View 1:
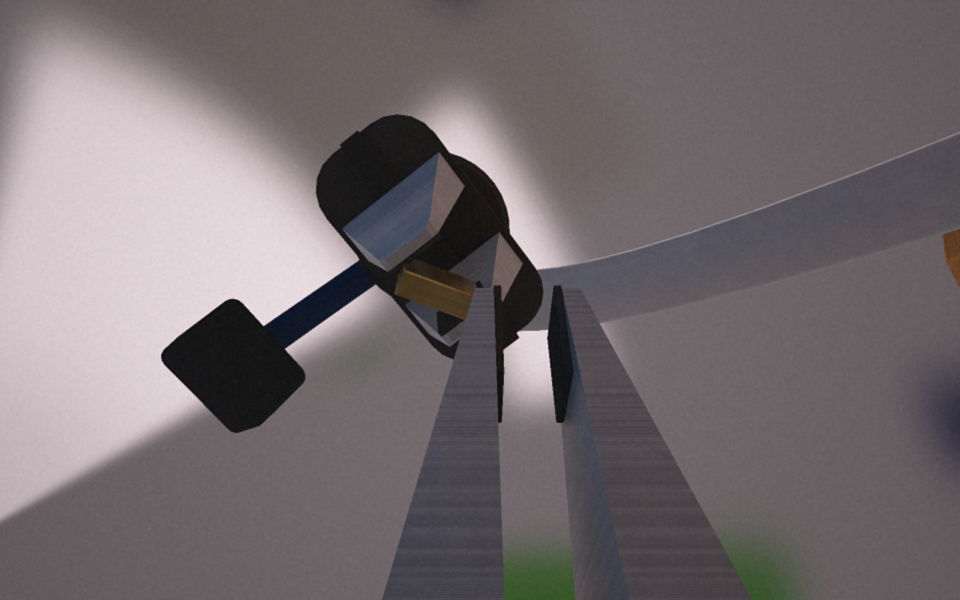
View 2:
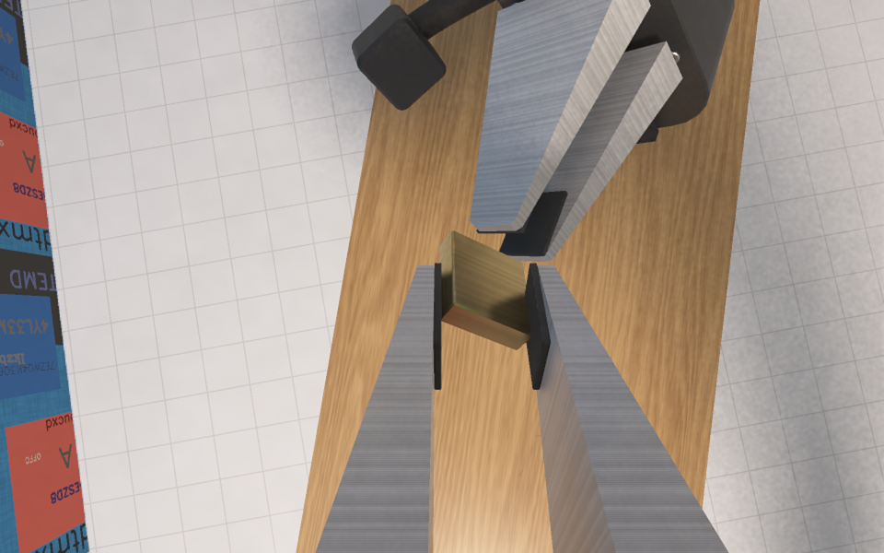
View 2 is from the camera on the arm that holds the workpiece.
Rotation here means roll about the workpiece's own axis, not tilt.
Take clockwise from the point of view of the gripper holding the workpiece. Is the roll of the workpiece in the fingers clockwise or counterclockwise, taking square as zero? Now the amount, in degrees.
clockwise, 31 degrees
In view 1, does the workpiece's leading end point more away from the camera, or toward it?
toward
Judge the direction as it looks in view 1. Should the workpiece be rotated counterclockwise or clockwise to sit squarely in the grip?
clockwise
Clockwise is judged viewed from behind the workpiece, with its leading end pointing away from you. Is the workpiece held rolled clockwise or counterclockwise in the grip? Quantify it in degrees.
clockwise, 31 degrees
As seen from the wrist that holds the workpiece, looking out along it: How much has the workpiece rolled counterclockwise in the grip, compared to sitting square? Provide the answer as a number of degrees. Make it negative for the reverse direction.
-31
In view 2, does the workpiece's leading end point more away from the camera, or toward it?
away
